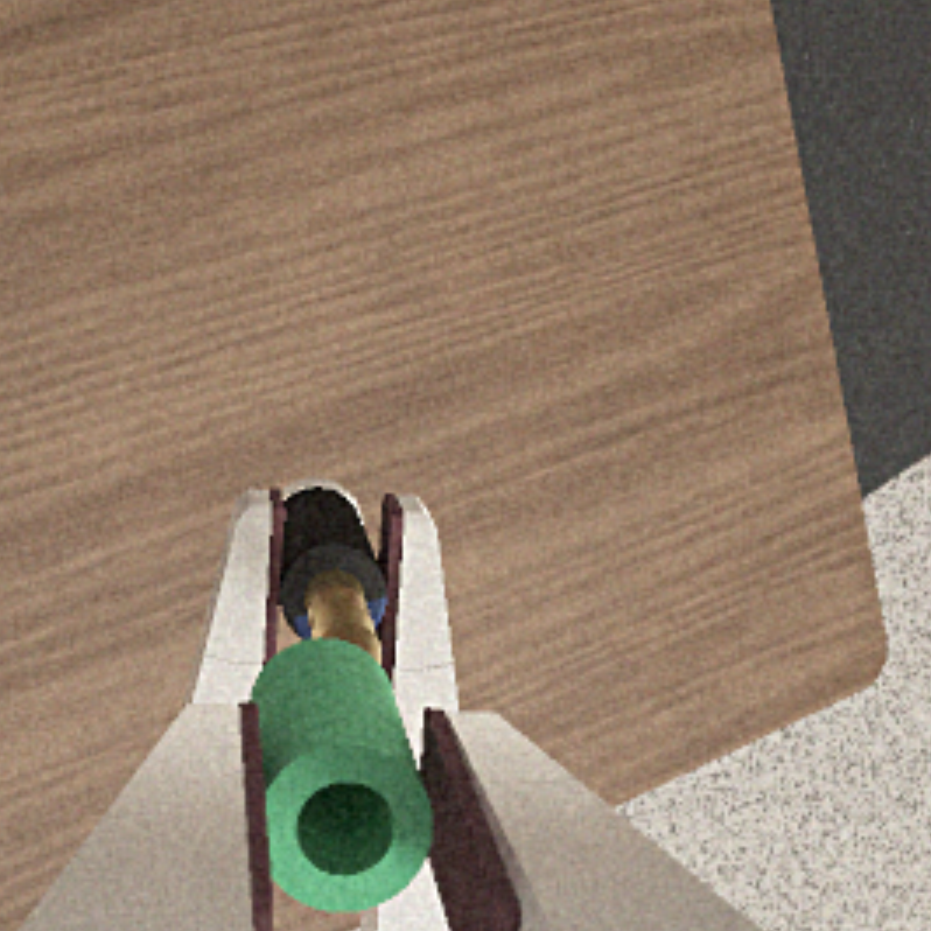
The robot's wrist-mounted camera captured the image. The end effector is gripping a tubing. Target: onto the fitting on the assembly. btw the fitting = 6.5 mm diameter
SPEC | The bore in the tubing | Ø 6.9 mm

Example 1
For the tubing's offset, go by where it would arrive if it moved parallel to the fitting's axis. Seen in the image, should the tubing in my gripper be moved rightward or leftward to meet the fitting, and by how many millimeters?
Rightward, 3.5 mm

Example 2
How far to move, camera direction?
3.5 mm away from the camera.
